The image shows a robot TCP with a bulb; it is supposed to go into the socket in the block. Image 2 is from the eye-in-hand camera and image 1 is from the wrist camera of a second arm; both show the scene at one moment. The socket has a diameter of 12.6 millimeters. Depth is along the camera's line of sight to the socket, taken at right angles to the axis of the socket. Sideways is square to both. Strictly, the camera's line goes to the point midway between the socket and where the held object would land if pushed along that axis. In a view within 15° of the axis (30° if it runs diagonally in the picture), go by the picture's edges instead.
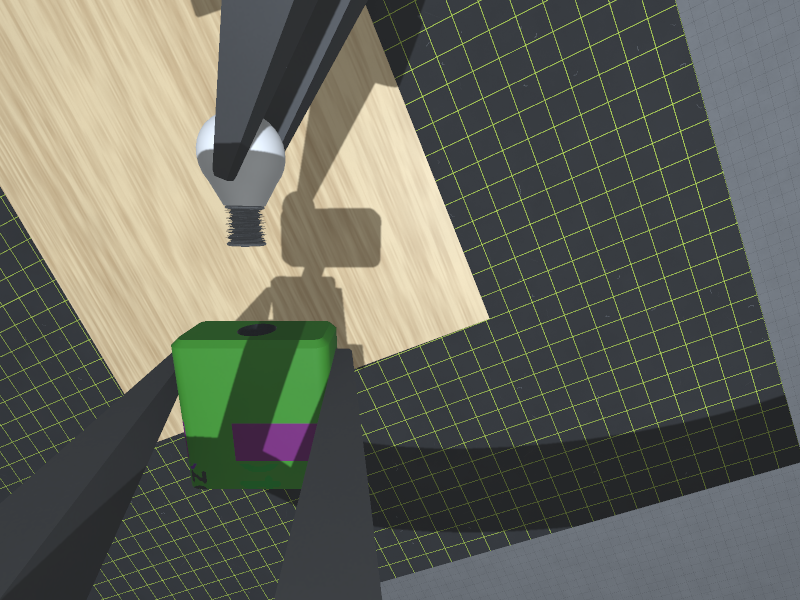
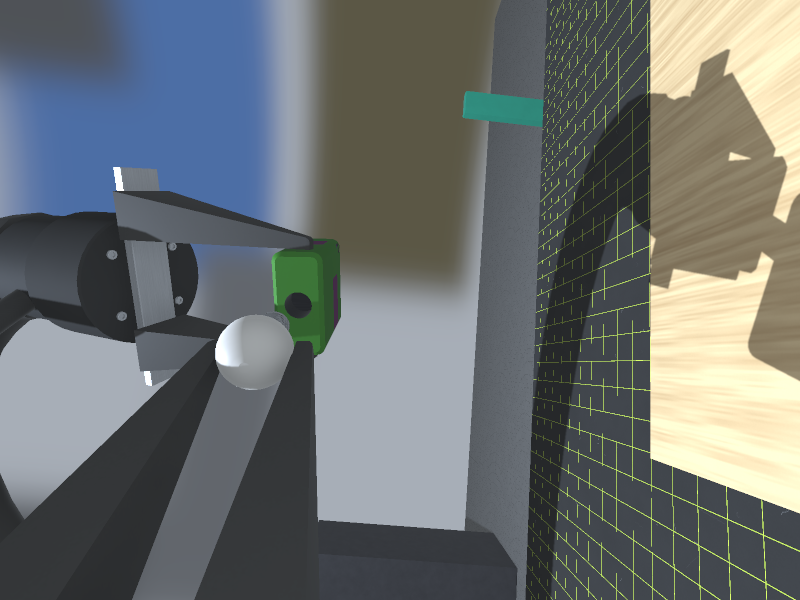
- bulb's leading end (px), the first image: [246, 245]
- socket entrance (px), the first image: [257, 329]
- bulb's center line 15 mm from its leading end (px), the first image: [244, 195]
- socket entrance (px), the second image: [298, 305]
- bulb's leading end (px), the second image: [275, 325]
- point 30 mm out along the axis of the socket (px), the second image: [279, 326]
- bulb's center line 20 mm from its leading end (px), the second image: [261, 344]
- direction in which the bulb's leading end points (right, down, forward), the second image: [-0.05, -0.27, 0.96]
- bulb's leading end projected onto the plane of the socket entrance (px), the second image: [293, 305]
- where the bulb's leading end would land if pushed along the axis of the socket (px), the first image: [255, 331]

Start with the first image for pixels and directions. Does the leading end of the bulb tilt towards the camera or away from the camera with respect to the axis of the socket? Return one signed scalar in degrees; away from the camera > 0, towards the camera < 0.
-3

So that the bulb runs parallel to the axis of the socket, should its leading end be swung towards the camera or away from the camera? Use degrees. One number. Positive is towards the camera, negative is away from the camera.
-3

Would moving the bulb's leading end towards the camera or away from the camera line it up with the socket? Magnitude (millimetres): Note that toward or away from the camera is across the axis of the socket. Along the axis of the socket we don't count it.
away, 2 mm

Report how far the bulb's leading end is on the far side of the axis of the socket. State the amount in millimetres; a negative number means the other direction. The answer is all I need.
-2

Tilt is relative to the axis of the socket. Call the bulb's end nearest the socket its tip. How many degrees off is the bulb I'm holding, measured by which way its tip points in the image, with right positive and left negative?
-2°

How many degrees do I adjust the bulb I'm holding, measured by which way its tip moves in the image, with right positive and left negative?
2°

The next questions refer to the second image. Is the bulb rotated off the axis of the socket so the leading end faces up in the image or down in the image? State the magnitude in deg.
up, 1°
